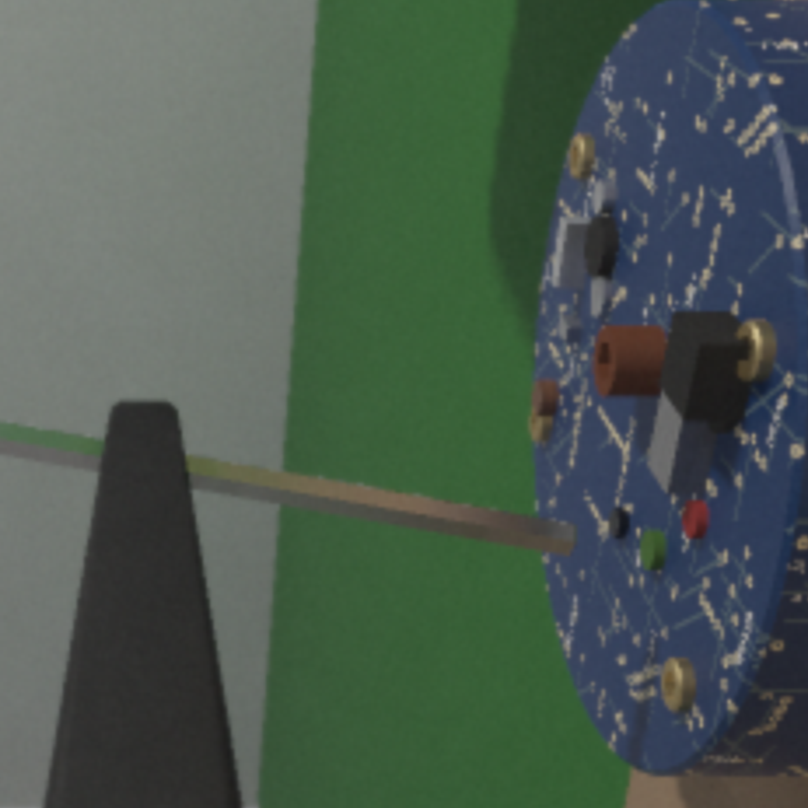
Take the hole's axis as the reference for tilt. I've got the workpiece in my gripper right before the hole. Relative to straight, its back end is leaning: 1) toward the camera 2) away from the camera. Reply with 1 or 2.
1
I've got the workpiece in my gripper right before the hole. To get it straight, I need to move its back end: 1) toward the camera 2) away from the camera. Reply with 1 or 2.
2
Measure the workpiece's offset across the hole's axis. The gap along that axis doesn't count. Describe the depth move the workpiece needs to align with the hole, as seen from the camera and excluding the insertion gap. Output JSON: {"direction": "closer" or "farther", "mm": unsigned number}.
{"direction": "farther", "mm": 6}
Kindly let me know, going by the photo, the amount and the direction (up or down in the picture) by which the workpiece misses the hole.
Down, 19 mm
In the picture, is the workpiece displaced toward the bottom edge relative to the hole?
Yes
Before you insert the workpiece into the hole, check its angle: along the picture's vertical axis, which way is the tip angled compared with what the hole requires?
Down
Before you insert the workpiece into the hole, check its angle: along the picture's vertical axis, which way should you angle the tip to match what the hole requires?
Up
